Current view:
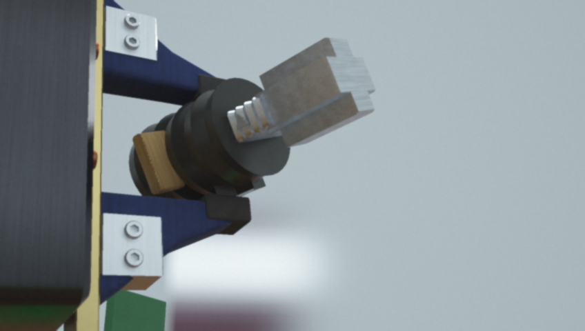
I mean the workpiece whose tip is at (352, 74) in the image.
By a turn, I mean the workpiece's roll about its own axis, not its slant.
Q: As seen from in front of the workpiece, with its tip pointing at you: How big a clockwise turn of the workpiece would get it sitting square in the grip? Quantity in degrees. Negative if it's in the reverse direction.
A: +24
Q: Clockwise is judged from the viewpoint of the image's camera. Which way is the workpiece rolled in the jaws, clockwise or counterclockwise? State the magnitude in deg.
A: Counterclockwise, 24 deg
